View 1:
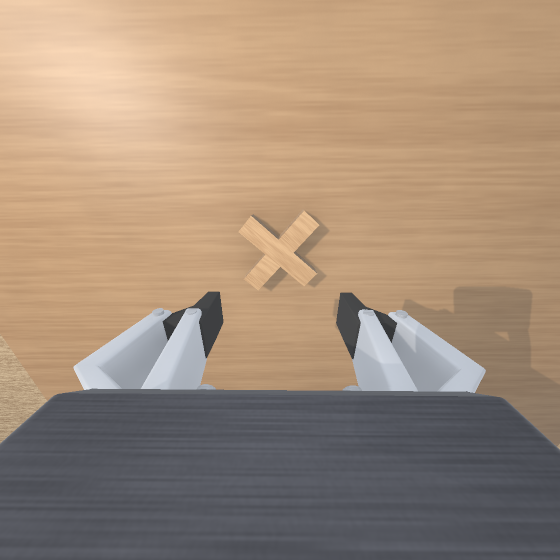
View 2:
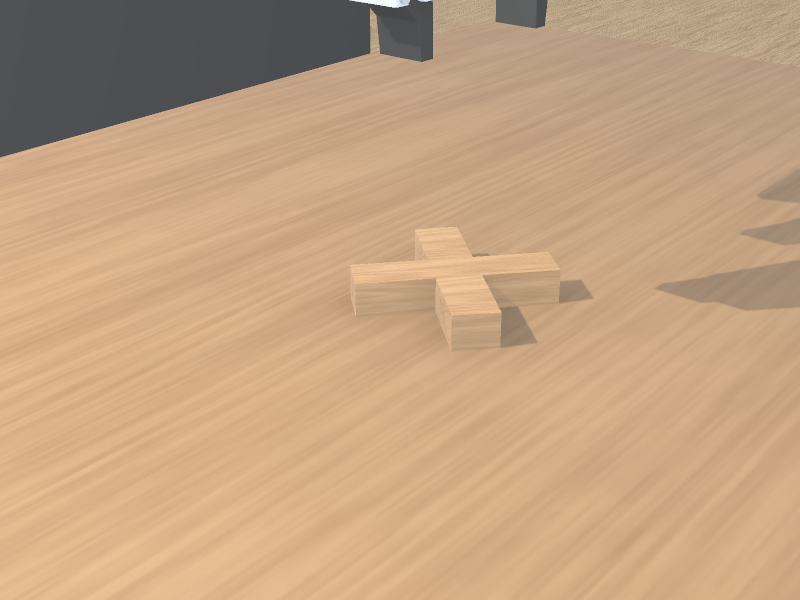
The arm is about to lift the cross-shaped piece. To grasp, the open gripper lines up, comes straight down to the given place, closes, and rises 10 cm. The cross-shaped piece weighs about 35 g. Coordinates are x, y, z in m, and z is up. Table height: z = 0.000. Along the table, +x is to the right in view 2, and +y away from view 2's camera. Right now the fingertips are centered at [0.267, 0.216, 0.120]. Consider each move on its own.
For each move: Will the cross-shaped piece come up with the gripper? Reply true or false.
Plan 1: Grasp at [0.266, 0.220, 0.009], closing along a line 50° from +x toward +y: true
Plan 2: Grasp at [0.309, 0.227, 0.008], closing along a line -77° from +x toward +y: true
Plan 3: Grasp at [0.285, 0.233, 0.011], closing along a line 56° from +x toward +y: false
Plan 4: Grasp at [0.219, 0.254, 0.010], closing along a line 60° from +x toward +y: false
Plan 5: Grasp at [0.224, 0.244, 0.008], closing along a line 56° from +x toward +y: false
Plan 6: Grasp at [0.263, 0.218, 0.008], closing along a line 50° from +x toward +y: true
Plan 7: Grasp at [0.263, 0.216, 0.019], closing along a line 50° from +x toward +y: false
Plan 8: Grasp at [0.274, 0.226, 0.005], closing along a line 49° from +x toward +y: false
